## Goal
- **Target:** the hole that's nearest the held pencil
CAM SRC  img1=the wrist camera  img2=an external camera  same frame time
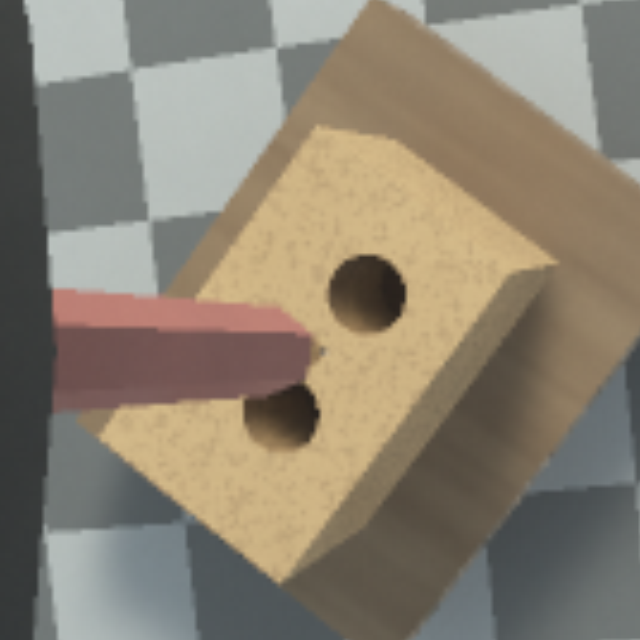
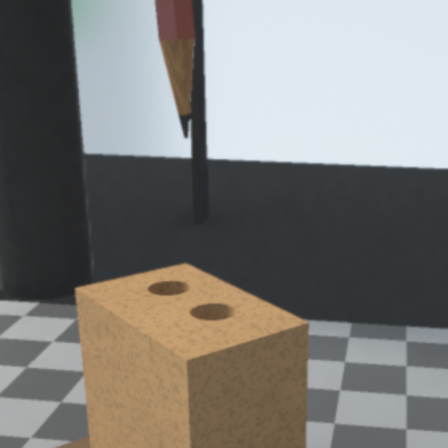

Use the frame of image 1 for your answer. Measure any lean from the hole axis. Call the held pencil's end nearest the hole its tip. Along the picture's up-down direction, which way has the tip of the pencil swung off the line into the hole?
Downward
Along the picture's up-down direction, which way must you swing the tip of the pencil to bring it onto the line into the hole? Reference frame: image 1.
Upward
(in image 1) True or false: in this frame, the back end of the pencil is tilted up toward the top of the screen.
True
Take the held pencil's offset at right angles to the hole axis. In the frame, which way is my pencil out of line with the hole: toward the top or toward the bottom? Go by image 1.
bottom
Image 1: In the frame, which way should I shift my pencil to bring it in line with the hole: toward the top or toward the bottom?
top
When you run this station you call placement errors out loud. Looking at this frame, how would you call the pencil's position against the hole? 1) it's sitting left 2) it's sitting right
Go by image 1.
2
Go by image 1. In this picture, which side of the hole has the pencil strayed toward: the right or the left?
It has strayed toward the right.
